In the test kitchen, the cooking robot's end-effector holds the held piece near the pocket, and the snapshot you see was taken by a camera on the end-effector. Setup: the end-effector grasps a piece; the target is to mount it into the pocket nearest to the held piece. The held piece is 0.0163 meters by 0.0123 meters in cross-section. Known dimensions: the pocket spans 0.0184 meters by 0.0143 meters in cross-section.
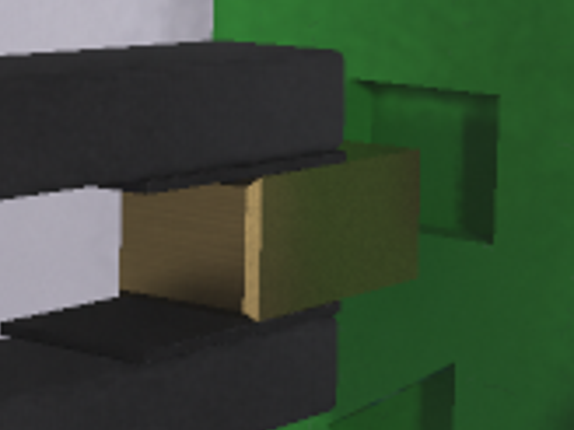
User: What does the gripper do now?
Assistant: Shift the piece 3.1 mm toward the top of the picture and 5.1 mm toward the viewer. Then guide it straight in.

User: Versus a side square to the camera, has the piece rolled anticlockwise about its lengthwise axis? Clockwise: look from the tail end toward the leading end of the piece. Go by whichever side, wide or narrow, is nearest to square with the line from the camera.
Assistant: No
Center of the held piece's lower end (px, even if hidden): (356, 203)
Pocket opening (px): (419, 159)
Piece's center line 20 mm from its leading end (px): (216, 232)
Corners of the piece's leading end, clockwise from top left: (299, 142), (418, 156), (416, 266), (297, 247)
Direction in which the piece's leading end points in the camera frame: [0.54, 0.00, 0.84]
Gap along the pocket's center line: 4.4 mm
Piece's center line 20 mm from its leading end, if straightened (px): (214, 230)
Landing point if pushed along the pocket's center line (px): (384, 197)
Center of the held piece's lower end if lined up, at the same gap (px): (392, 164)
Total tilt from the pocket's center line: 0.8°
